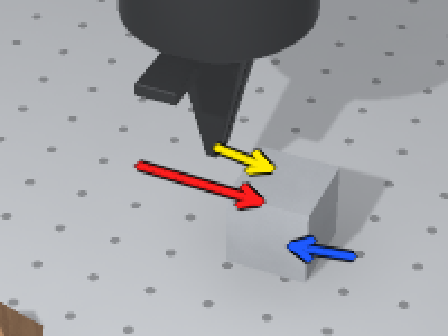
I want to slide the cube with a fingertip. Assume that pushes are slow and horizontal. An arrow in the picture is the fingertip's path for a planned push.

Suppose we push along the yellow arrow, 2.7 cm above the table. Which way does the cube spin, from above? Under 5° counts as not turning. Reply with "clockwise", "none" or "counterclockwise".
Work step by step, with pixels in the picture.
The push goes from (217, 147) to (269, 168).
In the picture, it goes mostly right.
The center of mass is at (282, 214). Projected to the push's height, it's at (283, 198).
The push's line passes above the center of mass.
Pushing right, above the center of mass, turns it clockwise.
Answer: clockwise
